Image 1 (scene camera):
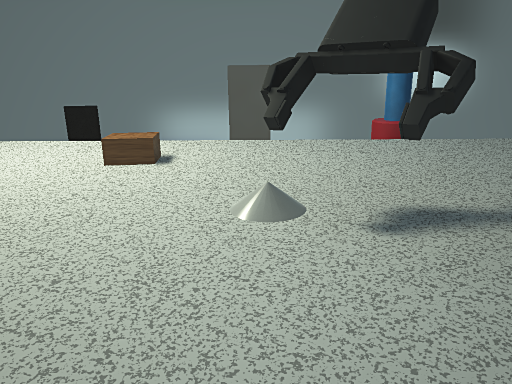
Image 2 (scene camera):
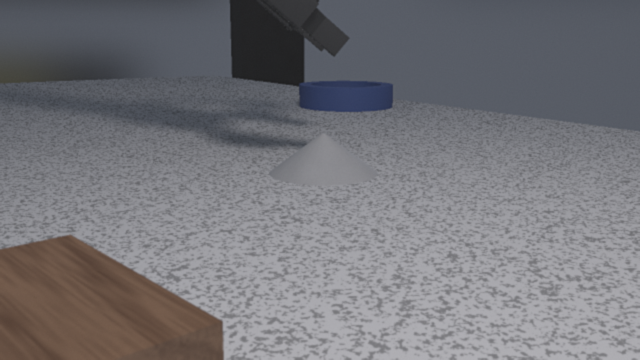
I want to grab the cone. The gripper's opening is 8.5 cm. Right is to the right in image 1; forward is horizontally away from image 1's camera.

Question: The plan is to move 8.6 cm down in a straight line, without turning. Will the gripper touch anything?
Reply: Yes
